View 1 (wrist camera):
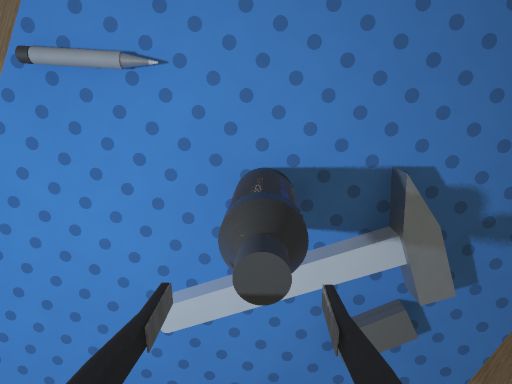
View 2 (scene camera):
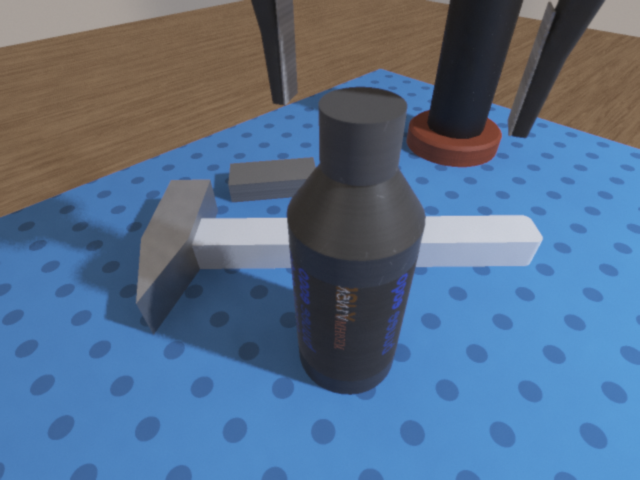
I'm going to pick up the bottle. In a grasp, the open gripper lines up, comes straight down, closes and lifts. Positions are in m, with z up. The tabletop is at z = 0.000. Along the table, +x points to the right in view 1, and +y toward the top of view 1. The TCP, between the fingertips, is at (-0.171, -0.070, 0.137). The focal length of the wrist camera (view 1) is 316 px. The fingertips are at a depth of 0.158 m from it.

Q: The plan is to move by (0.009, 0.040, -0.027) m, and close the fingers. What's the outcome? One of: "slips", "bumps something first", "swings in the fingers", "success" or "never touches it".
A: never touches it
